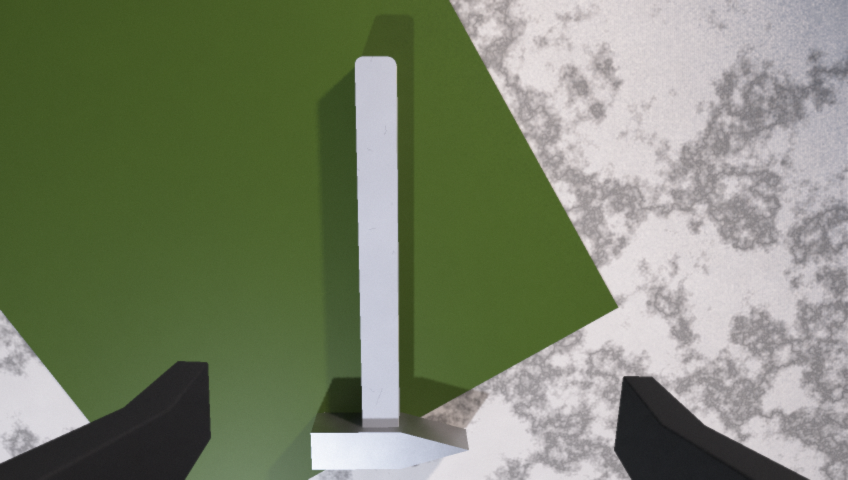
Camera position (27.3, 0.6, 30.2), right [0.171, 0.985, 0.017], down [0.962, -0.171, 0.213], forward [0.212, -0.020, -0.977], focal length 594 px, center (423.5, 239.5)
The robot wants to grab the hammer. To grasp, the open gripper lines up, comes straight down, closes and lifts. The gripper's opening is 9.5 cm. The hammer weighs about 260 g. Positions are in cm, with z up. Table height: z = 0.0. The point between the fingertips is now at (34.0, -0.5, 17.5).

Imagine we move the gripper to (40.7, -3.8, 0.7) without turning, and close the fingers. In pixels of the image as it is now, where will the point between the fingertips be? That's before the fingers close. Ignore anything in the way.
(375, 377)

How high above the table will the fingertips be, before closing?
0.7 cm

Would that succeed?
Yes

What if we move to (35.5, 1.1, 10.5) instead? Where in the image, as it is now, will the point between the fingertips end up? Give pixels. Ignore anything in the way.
(468, 342)

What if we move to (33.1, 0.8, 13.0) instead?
(452, 301)

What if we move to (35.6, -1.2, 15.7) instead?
(402, 431)

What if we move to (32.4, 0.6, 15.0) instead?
(449, 300)
